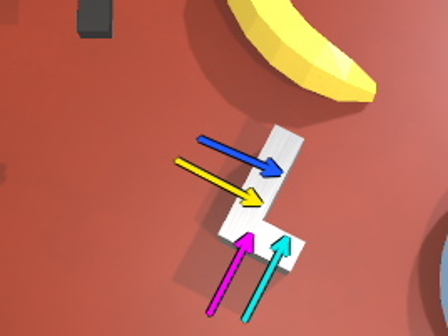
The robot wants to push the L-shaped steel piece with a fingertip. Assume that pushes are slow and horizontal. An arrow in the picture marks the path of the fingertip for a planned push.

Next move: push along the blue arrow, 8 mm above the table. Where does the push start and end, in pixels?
From [200, 138] to [278, 172]

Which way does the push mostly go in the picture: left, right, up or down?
right

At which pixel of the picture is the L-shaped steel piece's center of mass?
[264, 207]

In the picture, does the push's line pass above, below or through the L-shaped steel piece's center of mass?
Above it

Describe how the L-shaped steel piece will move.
It slides, and turns clockwise by about 30° (seen from above).
